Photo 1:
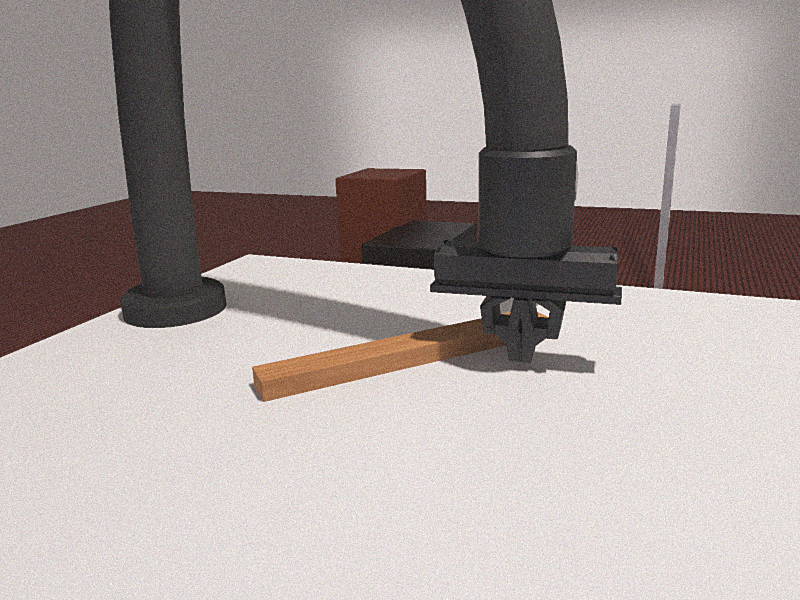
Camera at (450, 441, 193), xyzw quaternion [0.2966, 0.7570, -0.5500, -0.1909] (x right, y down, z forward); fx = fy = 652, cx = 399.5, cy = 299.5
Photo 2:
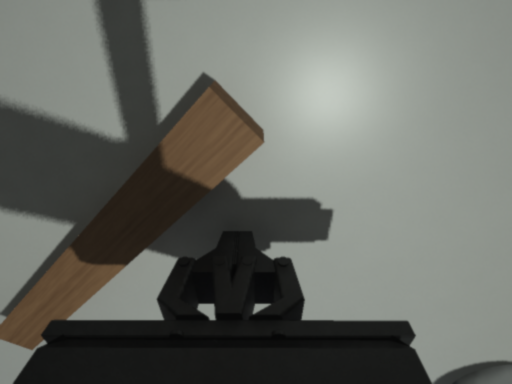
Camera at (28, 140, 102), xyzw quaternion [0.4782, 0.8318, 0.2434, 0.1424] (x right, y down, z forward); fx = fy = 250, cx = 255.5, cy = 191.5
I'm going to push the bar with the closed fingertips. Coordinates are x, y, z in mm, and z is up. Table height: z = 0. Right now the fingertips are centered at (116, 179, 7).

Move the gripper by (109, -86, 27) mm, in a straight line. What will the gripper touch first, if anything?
Nothing
